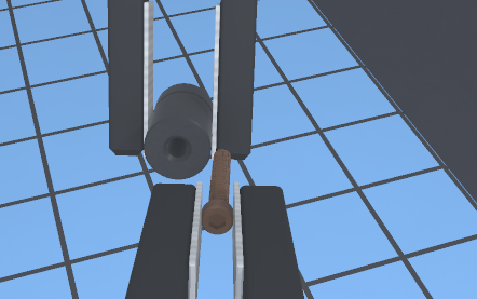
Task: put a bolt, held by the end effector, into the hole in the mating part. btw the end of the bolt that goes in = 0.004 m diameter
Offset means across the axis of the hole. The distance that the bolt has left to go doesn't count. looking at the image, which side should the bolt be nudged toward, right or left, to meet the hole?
left
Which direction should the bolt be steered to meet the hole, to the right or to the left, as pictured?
It should be steered to the left.
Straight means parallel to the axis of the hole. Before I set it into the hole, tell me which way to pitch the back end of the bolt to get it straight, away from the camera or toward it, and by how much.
Toward the camera by 3°
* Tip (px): (222, 156)
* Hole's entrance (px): (177, 149)
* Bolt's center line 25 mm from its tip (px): (218, 209)
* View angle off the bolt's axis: 24°
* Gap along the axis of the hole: 1.9 mm
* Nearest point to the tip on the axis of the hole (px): (176, 152)
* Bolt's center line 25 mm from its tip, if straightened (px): (220, 202)
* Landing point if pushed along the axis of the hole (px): (222, 153)
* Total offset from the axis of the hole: 10.1 mm
